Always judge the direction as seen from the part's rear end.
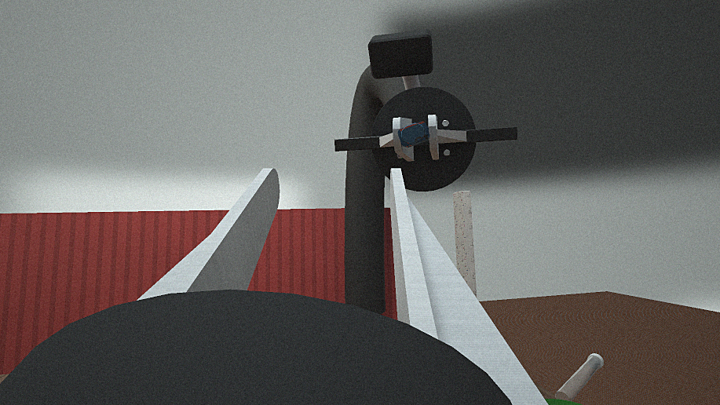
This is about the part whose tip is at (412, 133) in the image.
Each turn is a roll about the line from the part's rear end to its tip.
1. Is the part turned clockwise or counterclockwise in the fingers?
clockwise
